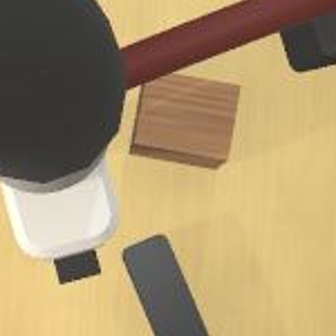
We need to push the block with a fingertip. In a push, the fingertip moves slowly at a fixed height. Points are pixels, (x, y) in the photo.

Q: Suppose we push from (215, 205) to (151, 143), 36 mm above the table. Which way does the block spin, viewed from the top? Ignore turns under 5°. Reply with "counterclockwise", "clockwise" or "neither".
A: clockwise
